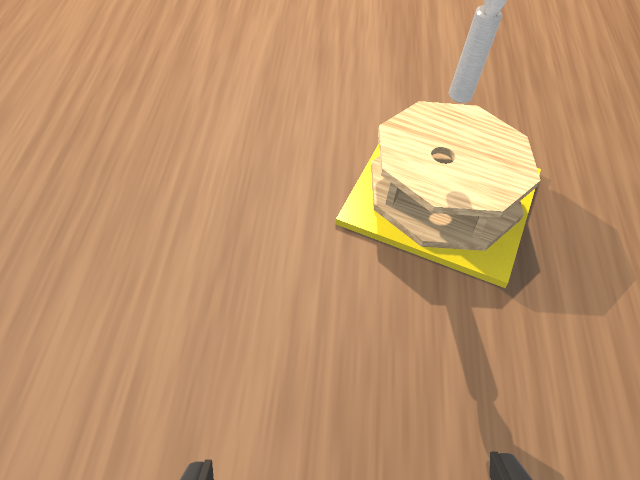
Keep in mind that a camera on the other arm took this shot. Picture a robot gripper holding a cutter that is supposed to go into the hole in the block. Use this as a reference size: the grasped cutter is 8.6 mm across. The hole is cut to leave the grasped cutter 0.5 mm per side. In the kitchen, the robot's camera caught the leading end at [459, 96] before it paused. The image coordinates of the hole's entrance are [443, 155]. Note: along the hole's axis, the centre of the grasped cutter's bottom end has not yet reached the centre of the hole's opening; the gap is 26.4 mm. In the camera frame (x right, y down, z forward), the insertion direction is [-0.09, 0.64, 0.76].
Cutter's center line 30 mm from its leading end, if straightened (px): [483, 22]
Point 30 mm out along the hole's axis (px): [463, 92]
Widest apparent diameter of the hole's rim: 25 px
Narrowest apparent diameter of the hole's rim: 16 px
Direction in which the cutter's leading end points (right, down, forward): [-0.11, 0.61, 0.78]
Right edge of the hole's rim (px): [455, 158]
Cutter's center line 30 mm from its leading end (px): [485, 24]
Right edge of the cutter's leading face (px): [468, 99]
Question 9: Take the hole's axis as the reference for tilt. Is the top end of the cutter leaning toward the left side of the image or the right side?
Right side
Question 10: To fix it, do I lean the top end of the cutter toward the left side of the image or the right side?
Left side
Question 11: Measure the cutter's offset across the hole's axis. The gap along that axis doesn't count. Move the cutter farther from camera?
No
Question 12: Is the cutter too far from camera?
Yes
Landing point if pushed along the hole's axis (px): [442, 151]
